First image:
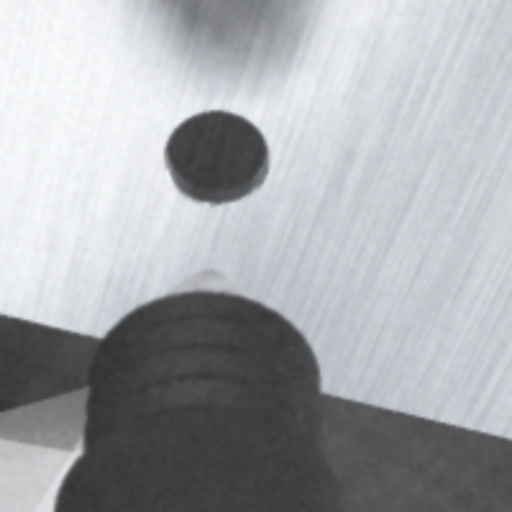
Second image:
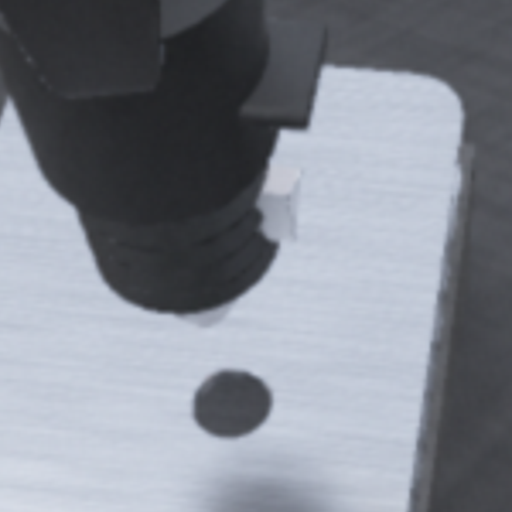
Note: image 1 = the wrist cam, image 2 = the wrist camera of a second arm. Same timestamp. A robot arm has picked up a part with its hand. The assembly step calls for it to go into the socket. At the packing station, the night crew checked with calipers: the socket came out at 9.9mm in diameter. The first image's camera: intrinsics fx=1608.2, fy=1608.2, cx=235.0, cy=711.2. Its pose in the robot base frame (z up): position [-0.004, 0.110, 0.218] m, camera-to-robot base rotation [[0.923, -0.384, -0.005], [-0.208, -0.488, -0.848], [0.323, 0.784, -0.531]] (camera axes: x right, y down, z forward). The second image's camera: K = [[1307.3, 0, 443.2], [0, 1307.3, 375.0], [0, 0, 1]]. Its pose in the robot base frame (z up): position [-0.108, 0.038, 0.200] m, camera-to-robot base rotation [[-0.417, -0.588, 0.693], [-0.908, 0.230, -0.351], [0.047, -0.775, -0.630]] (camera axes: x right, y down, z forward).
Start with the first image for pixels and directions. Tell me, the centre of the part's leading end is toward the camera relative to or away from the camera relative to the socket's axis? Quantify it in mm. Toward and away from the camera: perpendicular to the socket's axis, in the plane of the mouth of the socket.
0.0 mm
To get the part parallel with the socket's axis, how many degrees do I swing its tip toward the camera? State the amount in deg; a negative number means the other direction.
0
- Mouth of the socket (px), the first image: (216, 160)
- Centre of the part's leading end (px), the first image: (207, 292)
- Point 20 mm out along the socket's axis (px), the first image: (214, 283)
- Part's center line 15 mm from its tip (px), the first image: (204, 402)
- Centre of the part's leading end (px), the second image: (206, 309)
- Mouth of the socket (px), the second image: (231, 402)
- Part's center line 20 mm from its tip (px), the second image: (176, 195)
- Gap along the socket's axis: 21.5 mm
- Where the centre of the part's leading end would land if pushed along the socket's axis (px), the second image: (231, 406)
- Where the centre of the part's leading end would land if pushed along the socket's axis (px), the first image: (210, 159)
